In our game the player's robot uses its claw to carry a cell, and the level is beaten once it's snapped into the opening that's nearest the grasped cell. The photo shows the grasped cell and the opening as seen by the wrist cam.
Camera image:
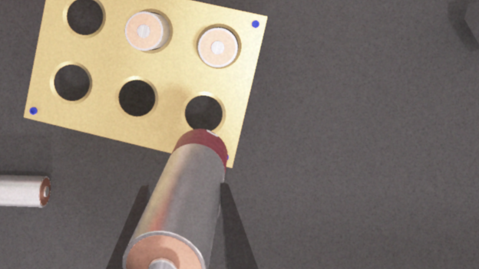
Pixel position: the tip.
[201, 153]
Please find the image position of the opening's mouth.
[203, 114]
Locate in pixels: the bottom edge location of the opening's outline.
[203, 132]
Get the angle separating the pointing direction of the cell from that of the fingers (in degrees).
17°
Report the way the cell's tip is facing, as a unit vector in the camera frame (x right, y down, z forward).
[0.16, -0.21, 0.96]
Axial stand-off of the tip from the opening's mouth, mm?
Hard to tell when looking along the axis: about 66 to 94 mm. A look from the side would settle it.
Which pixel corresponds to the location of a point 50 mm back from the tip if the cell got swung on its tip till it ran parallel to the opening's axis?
[189, 201]
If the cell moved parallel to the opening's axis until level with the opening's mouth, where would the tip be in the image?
[210, 113]
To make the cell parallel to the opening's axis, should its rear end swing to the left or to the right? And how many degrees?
right, 4°
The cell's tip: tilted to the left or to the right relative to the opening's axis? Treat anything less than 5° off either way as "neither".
neither
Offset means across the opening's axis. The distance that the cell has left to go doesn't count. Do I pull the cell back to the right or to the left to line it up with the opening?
left
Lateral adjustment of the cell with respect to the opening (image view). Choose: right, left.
Left
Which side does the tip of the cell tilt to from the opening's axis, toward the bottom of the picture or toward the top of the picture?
up
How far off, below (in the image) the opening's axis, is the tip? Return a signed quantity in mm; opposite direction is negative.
0
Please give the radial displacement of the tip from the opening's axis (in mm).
4 mm
